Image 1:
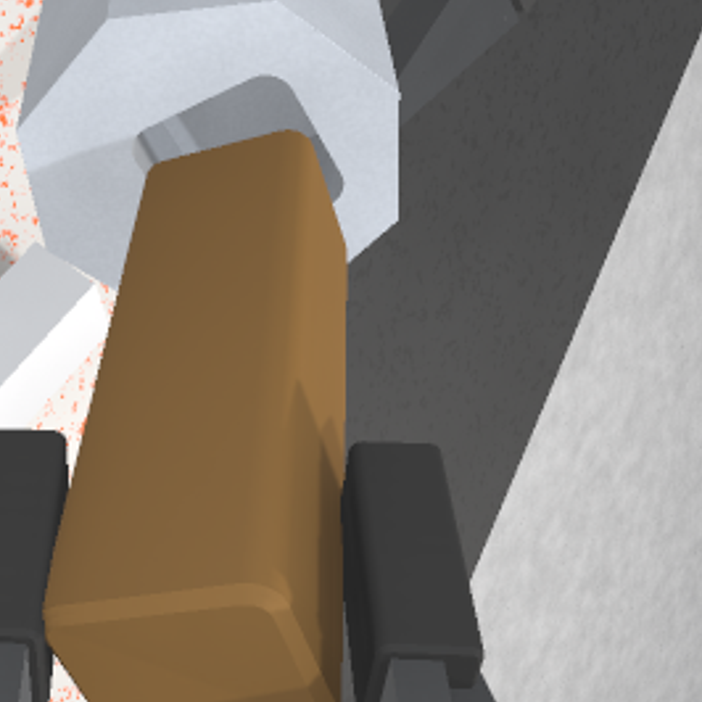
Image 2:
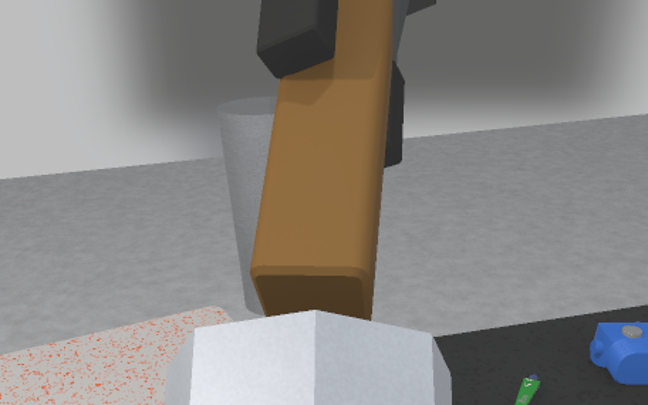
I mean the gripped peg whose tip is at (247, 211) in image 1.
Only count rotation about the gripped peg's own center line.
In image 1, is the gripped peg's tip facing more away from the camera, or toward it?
Away
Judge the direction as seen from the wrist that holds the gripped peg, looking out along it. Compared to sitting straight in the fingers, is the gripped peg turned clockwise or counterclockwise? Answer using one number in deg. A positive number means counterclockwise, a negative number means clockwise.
22
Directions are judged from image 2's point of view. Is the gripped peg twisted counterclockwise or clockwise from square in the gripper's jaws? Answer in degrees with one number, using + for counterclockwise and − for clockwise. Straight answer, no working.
-22
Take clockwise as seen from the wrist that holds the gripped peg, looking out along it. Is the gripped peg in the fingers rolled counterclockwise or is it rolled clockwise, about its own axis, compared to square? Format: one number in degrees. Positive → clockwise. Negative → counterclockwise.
-22
